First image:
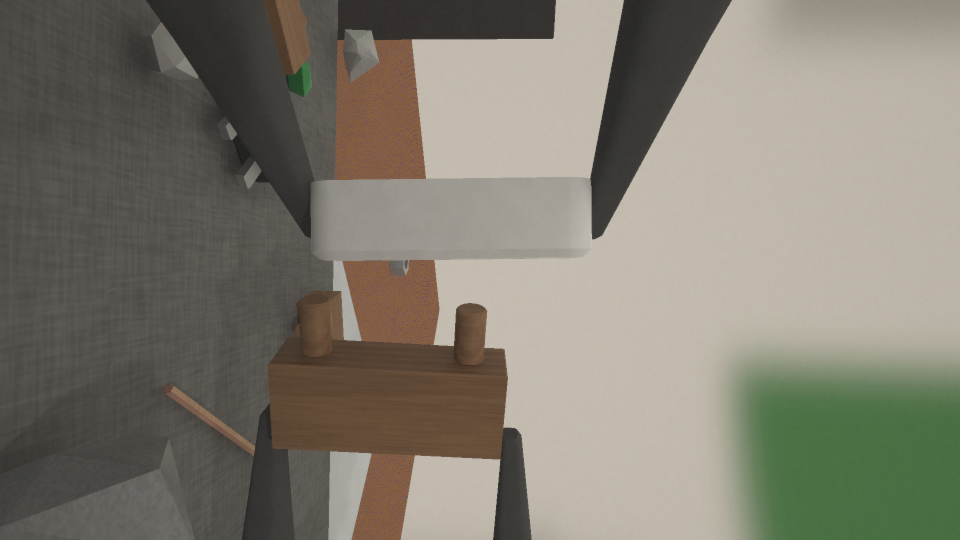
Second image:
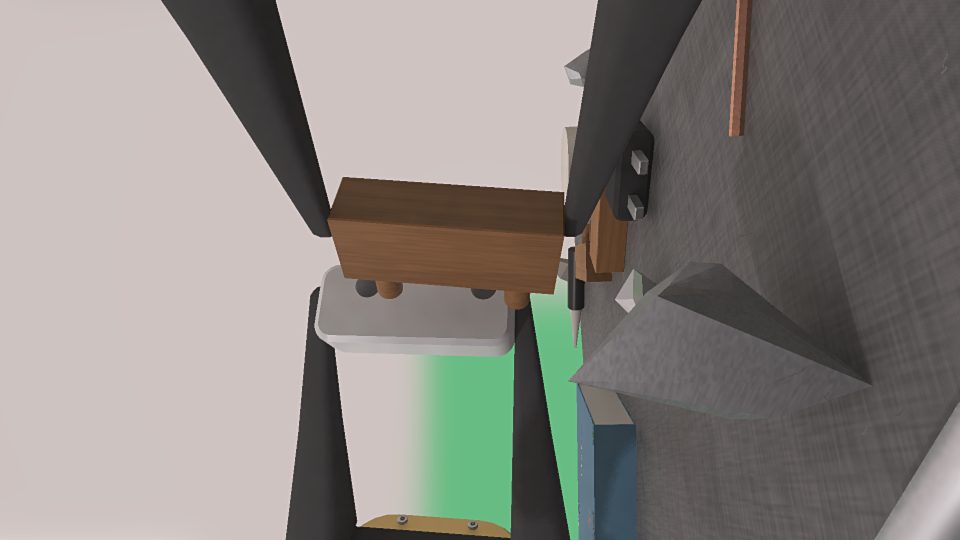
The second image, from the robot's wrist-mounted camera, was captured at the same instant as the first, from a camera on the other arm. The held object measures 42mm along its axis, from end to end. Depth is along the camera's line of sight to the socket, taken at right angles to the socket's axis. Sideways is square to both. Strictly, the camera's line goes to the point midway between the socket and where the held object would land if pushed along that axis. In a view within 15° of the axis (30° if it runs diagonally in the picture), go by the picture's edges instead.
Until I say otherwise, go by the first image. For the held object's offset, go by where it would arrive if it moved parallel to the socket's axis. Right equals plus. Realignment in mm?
13.1 mm
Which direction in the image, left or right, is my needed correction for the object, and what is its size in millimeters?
Right, 13.1 mm
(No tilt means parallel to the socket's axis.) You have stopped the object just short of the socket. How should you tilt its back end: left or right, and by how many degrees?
Right, 2°
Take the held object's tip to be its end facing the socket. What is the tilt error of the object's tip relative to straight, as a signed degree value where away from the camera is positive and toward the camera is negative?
-19°
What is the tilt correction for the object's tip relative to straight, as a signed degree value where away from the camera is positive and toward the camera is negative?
+19°
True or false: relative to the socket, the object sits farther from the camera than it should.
False
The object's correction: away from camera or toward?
Away from the camera.
